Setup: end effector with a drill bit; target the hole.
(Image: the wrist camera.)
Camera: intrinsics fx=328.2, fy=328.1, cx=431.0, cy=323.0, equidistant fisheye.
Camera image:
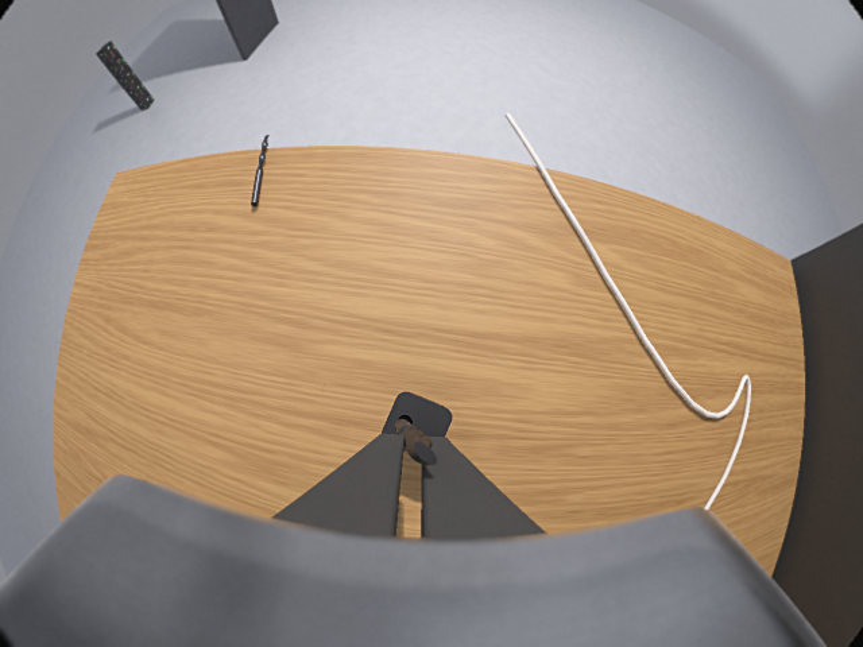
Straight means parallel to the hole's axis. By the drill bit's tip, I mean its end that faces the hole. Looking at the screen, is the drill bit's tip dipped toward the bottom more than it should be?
Yes

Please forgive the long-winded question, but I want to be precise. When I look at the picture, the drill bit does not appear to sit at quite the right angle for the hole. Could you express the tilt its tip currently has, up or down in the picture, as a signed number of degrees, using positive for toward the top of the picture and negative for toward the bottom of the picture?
-2°

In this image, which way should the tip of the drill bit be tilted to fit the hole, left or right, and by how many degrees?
Right, 7 degrees

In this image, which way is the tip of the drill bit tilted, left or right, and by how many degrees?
Left, 7 degrees

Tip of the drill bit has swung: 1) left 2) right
1
